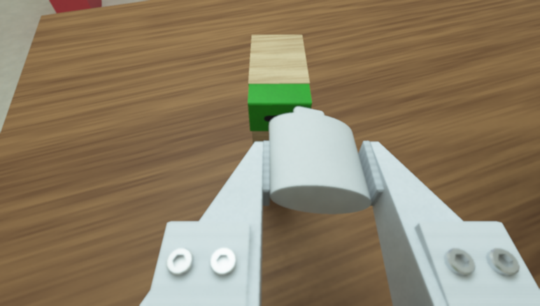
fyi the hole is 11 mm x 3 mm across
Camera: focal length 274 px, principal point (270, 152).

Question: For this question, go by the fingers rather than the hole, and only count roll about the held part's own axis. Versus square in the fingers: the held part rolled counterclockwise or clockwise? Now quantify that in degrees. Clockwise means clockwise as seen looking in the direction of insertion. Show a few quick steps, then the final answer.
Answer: Across its leading end, its midline runs from (294, 108) to (322, 114)
Square in the fingers, that would run from (293, 111) to (323, 111)
So it's rolled about 15° clockwise
Answer: Clockwise, 15 deg

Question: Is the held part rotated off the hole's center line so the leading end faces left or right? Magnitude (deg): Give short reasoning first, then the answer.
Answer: Leading end at (308, 111)
30 mm back along its center line: (320, 189)
If it were straight, that would be at (319, 189)
The difference has a component of 0.8 px right
At about 3.81 px/mm, that's 0.8 / 3.81 = 0.2 mm
Its back end leans asin(0.2 / 30) = 0° that way
Answer: 0 deg

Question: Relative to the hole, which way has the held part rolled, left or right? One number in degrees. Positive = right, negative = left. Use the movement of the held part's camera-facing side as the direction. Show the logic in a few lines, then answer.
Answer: Across its leading end, its midline runs from (294, 108) to (322, 114)
Matched to the hole, that would run from (293, 111) to (323, 111)
So it's rolled about 15° right
Answer: 15

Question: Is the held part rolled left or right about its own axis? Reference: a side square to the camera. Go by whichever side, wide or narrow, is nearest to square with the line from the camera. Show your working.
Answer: Across its leading end, its midline runs from (294, 108) to (322, 114)
Square to the camera, that would run from (293, 114) to (323, 109)
So it's rolled about 27° right
Answer: Right

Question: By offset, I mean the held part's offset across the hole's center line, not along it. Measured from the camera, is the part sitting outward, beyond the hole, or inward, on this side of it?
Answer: Inward
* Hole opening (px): (279, 118)
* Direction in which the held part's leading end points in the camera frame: [-0.01, -0.78, 0.63]
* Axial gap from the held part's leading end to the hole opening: 2.4 mm
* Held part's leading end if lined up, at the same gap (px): (279, 123)
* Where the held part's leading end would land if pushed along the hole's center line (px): (308, 106)
